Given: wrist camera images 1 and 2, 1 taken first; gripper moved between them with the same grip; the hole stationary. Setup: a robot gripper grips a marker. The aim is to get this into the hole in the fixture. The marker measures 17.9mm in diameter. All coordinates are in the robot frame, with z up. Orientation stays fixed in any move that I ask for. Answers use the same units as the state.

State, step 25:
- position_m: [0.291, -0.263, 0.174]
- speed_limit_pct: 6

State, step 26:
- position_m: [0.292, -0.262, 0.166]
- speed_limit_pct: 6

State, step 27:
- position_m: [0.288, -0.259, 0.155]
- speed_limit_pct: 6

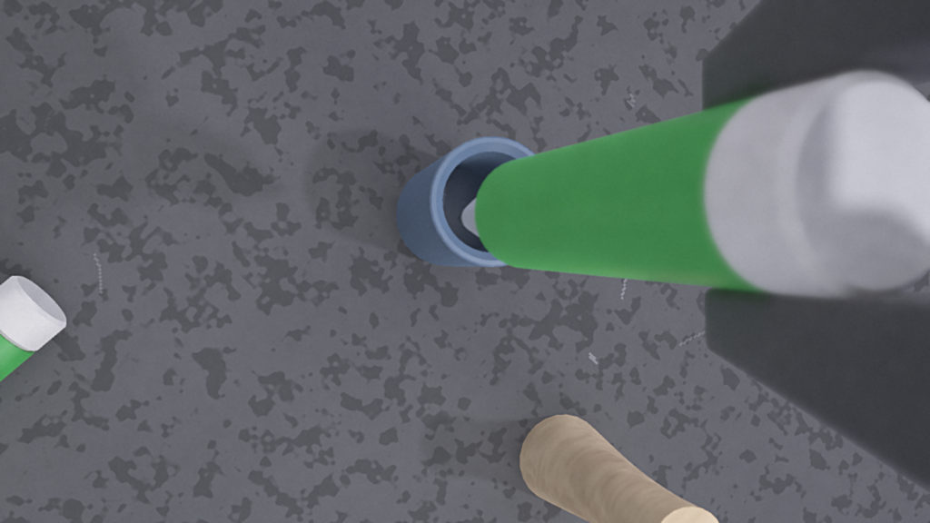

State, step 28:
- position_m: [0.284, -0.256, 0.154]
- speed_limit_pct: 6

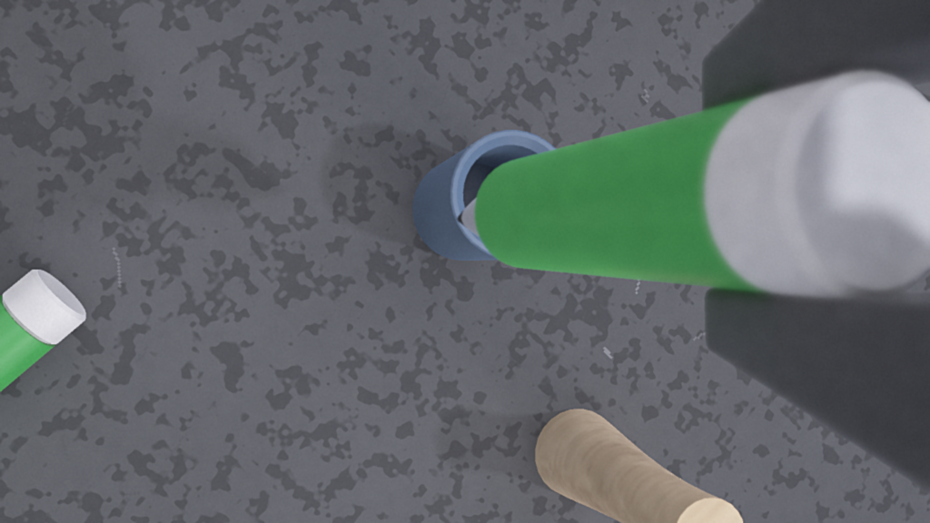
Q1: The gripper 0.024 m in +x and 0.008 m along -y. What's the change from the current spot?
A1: [0.024, -0.008, 0.000]
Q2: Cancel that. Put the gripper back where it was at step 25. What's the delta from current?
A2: [0.007, -0.007, 0.020]
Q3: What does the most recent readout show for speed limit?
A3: 6%
